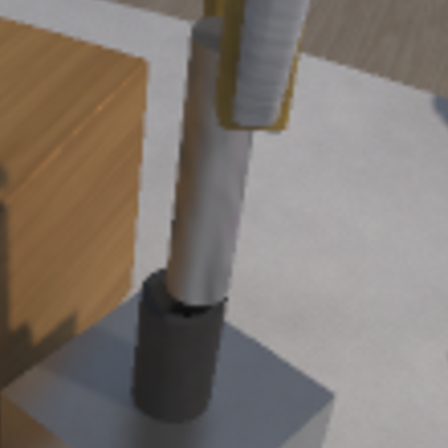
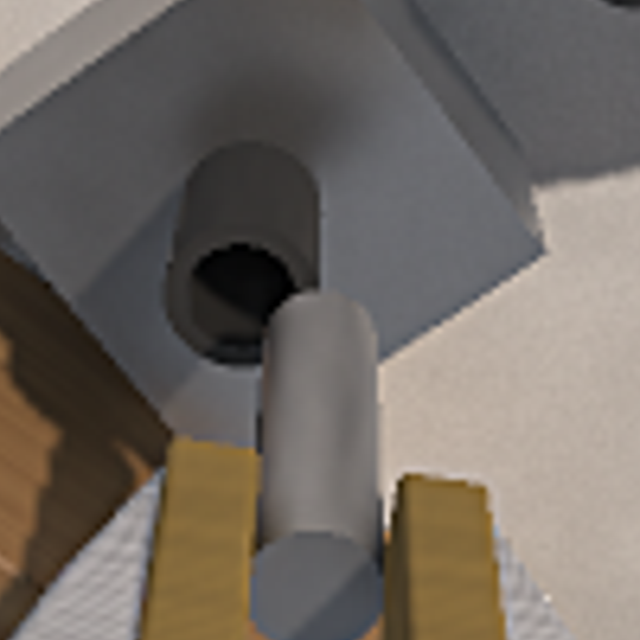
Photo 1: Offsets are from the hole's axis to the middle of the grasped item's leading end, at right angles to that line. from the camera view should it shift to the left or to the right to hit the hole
to the left
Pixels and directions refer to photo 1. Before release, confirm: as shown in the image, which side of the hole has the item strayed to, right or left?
Right
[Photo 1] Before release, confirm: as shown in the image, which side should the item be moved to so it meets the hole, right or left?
Left
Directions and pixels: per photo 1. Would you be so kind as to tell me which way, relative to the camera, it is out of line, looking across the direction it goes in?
Toward the camera
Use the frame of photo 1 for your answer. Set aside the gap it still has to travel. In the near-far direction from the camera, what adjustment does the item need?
Move it farther from the camera.
